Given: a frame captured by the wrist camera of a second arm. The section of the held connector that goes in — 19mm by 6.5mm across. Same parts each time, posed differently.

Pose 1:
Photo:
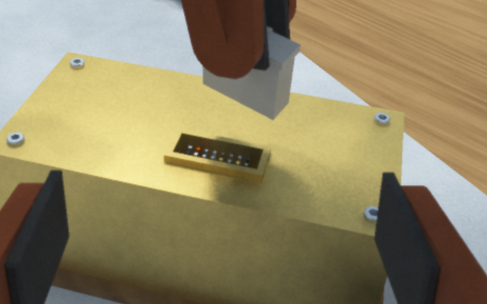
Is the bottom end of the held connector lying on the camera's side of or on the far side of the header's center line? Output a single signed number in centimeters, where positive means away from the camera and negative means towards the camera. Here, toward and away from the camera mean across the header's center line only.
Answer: 0.65
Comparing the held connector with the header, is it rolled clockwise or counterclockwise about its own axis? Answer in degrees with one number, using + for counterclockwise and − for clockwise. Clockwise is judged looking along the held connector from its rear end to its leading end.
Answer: -21
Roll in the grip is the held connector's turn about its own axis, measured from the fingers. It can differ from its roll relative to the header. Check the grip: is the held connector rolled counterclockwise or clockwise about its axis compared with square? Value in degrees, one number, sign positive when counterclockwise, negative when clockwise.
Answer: -9
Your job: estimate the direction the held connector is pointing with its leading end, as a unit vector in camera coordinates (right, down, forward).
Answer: [0.00, 0.67, 0.74]

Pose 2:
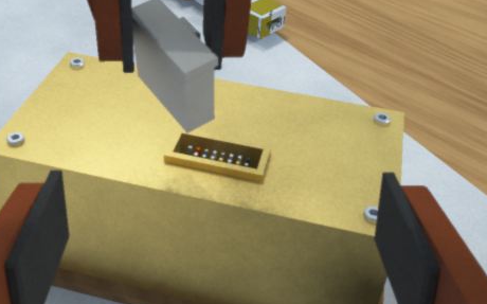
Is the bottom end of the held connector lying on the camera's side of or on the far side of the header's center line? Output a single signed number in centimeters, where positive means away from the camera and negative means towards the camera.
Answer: -0.60
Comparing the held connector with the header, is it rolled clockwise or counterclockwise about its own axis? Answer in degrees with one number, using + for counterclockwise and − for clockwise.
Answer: -40
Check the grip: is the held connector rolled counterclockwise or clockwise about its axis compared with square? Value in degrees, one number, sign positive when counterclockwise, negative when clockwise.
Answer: 28
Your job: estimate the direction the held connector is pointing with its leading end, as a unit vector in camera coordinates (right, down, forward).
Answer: [0.01, 0.65, 0.76]

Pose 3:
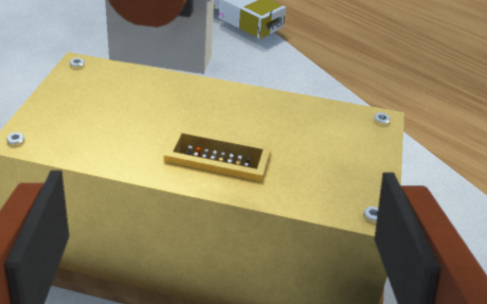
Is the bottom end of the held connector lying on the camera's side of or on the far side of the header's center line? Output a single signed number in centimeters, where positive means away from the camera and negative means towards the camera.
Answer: -0.54
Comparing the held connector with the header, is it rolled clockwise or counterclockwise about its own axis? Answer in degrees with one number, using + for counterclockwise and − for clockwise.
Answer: 3
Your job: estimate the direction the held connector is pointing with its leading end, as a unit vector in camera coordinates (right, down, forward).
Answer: [-0.04, 0.79, 0.61]

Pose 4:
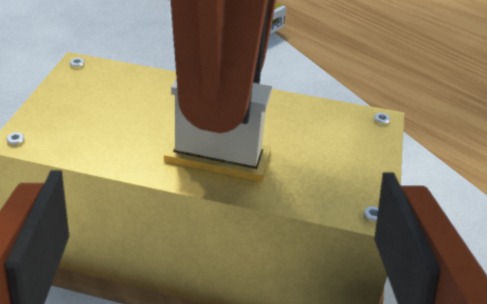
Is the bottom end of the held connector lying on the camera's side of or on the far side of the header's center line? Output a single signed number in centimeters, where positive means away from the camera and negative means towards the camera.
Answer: 0.00
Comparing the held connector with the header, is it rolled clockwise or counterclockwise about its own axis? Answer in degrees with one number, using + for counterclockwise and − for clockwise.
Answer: 0
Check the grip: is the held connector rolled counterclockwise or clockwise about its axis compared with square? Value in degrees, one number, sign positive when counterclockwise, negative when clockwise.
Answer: 0
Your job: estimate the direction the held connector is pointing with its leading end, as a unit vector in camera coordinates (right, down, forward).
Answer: [-0.04, 0.79, 0.61]

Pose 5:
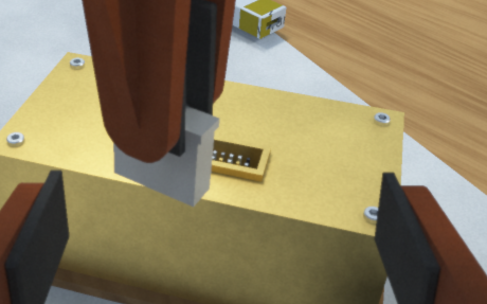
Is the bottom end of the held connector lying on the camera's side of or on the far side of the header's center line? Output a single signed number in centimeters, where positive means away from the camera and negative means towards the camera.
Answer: -1.63
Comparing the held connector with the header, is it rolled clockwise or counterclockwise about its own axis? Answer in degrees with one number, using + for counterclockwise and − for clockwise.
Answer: -14
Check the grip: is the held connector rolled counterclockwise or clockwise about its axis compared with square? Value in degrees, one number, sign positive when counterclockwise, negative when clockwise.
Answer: 0
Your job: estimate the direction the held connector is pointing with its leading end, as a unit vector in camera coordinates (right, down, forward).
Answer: [-0.06, 0.83, 0.55]

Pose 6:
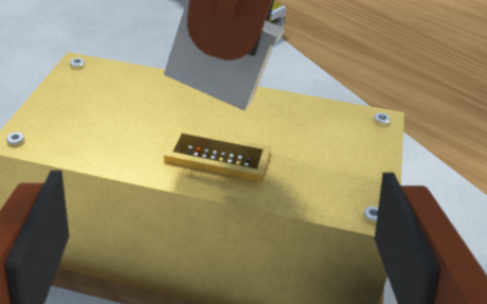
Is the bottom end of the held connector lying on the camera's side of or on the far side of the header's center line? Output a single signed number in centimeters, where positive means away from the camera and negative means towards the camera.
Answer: 0.05
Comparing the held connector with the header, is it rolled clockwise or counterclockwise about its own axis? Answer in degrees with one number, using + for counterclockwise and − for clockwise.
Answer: -6
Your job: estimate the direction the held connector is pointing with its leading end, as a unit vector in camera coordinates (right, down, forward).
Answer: [-0.30, 0.84, 0.45]

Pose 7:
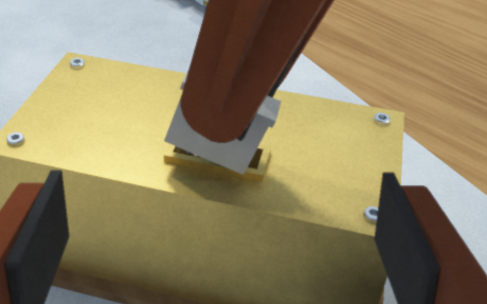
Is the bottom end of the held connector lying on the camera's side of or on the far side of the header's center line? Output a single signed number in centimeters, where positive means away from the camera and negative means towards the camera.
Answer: -0.32
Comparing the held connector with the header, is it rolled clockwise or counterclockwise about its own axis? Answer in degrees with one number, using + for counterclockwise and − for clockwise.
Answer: 1
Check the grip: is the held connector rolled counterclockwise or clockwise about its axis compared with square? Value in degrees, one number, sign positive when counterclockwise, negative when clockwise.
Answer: 13
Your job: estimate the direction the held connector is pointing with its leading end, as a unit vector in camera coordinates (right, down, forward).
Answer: [-0.30, 0.70, 0.65]

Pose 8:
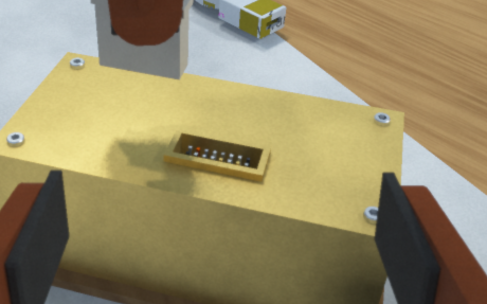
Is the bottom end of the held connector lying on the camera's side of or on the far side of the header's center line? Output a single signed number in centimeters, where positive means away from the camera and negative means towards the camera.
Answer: 1.11
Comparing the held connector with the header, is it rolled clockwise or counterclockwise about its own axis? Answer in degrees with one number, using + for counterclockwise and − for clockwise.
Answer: 0
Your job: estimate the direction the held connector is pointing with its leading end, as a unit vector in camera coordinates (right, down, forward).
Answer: [-0.03, 0.79, 0.61]
